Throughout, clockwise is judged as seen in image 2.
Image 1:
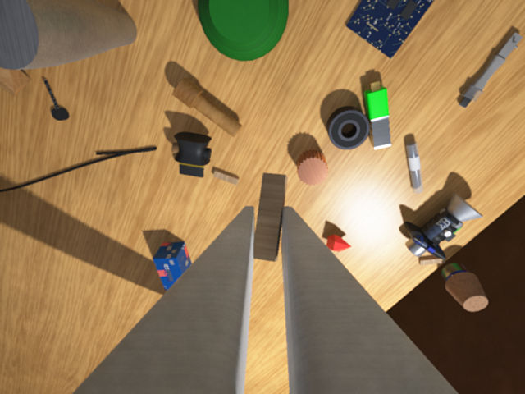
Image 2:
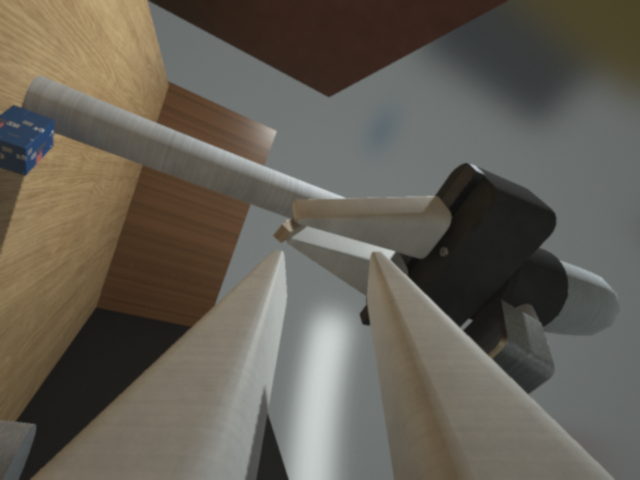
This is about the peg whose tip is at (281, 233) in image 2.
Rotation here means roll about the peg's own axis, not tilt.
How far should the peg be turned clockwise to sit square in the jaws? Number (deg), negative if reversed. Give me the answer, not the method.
-11
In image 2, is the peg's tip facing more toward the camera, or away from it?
Toward
